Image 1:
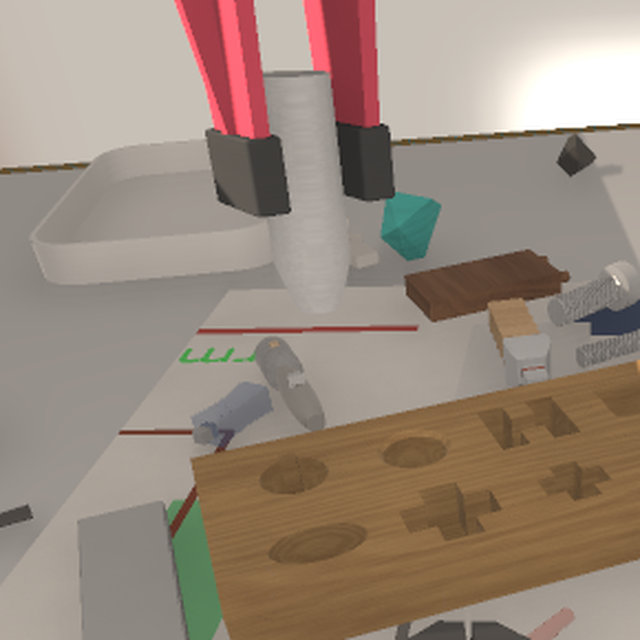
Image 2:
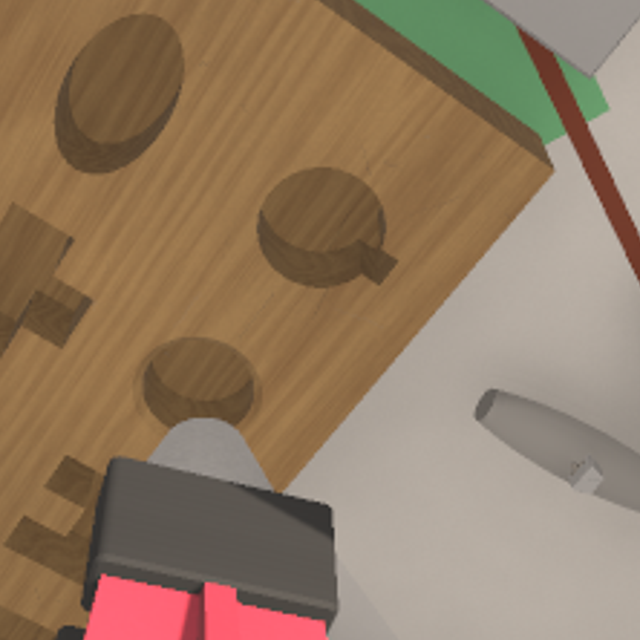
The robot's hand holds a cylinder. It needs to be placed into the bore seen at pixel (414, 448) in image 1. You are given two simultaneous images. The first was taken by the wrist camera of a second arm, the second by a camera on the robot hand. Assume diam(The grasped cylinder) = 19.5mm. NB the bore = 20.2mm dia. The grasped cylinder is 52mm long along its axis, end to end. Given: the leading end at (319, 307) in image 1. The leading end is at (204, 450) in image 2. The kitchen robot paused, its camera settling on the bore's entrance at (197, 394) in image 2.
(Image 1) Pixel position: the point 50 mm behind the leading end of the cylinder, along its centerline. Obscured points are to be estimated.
(288, 83)
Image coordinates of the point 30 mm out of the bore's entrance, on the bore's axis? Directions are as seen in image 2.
(182, 492)
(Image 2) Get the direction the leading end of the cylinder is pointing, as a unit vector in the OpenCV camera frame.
[0.00, -0.66, 0.75]
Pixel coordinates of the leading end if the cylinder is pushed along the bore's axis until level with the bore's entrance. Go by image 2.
(227, 280)
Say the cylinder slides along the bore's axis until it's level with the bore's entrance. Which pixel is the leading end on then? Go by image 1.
(352, 475)
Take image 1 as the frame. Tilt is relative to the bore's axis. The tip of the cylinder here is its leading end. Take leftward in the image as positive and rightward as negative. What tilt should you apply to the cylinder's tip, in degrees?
-3°
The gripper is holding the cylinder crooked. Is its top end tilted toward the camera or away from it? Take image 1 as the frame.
away
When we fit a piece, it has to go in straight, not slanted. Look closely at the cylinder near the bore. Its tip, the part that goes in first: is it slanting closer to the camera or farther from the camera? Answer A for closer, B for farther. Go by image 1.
A
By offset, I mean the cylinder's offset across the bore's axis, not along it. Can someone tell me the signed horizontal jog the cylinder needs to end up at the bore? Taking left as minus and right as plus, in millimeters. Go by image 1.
+20.3 mm
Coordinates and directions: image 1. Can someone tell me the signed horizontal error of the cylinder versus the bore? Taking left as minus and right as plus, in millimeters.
-20.3 mm
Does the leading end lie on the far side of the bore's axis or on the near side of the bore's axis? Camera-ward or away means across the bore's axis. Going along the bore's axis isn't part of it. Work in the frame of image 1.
Near side
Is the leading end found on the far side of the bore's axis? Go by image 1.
No
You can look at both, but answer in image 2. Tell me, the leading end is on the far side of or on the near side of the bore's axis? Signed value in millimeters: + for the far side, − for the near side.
-23.0
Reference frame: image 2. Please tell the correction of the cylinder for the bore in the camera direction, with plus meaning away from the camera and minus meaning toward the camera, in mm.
+23.0 mm
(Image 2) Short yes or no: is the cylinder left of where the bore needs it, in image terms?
No
